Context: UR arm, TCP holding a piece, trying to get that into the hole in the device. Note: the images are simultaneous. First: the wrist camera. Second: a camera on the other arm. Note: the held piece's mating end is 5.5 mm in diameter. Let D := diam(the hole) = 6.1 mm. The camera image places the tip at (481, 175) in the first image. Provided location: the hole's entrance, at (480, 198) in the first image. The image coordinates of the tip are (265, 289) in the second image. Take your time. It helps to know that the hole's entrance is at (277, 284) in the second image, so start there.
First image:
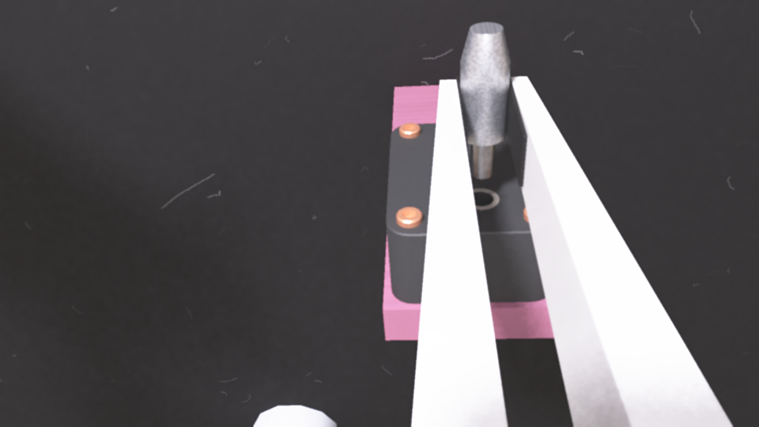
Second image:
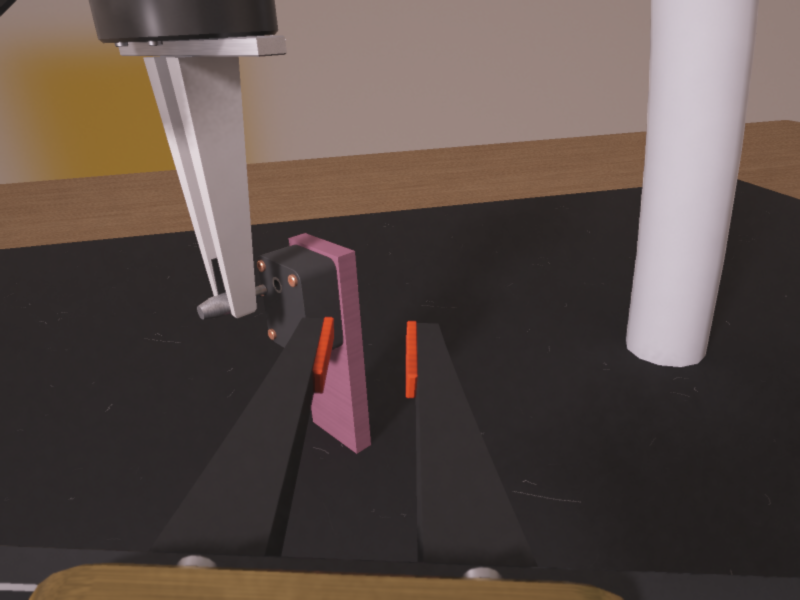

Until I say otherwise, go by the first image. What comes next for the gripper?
It's lined up and straight, so guide it straight in.
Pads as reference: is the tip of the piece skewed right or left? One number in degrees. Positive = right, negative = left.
0
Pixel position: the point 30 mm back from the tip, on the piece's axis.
(485, 52)
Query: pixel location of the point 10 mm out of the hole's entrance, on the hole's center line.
(482, 163)
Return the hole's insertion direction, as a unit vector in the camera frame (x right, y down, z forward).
[0.07, 0.80, 0.60]
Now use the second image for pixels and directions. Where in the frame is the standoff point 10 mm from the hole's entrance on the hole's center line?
(260, 291)
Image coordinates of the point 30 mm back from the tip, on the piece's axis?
(210, 309)
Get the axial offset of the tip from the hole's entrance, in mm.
6.8 mm
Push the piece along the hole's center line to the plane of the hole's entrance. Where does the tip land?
(277, 284)
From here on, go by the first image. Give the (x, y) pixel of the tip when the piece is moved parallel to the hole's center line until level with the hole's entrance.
(480, 198)
